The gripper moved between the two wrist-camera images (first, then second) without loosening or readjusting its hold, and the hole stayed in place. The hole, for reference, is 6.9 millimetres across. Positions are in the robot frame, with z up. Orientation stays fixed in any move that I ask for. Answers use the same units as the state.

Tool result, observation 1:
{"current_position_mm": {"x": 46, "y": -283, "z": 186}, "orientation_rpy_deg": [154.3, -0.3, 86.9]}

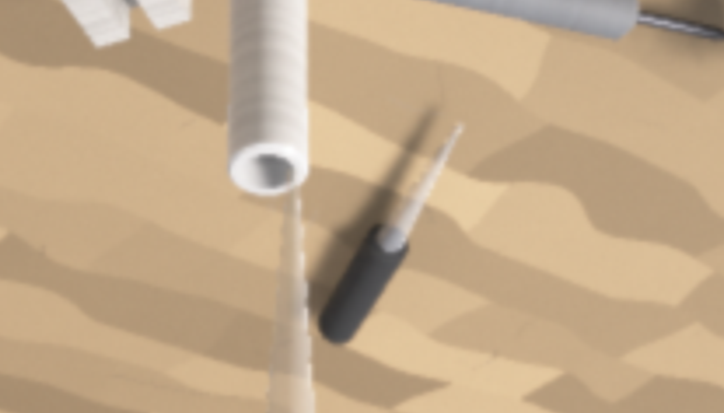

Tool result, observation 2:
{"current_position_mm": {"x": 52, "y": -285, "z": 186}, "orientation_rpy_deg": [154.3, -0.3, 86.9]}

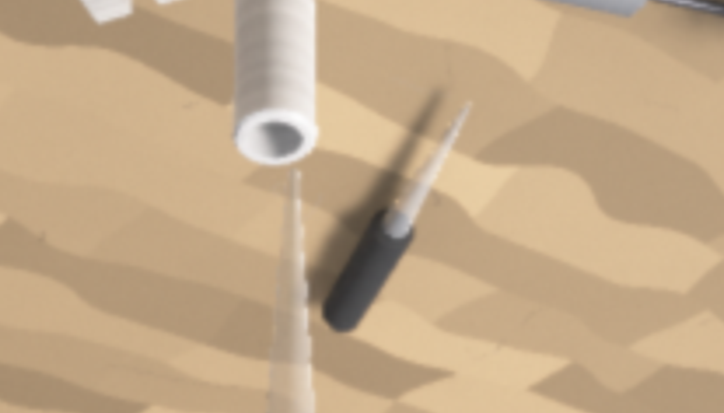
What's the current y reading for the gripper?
-285
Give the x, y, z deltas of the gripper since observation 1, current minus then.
{"x": 6, "y": -2, "z": 0}
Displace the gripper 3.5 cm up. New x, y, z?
{"x": 52, "y": -285, "z": 221}
